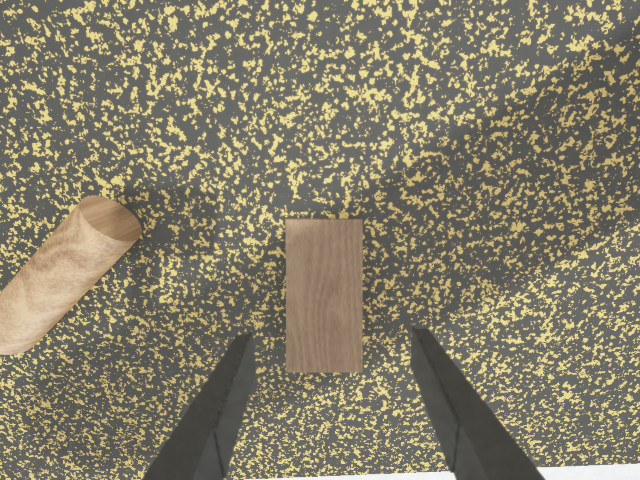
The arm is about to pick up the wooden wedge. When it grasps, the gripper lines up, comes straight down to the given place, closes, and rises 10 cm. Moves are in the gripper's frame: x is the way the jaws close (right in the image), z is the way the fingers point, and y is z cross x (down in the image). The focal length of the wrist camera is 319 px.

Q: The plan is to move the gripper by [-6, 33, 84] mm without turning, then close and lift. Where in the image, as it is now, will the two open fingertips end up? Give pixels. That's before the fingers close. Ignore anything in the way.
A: [277, 310] and [364, 307]

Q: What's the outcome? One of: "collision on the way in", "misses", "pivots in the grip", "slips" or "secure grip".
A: secure grip

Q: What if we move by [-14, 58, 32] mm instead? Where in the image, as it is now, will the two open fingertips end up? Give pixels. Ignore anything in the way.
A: [252, 407] and [362, 404]

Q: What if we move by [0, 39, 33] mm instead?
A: [276, 373] and [389, 369]

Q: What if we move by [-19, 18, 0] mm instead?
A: [208, 392] and [356, 388]
